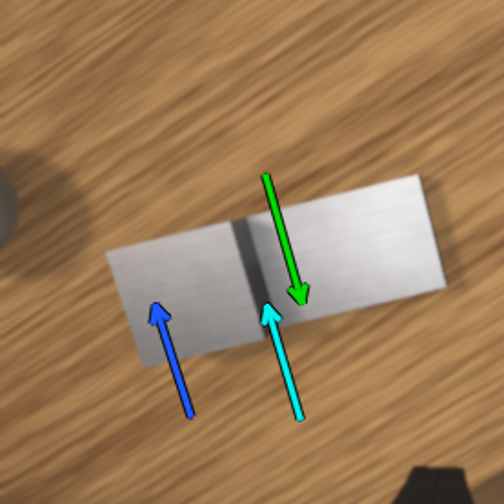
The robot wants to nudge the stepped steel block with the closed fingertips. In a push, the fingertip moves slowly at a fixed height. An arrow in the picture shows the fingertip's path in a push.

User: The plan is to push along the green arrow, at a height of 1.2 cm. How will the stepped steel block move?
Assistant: It slides, and turns clockwise by about 35° (seen from above).
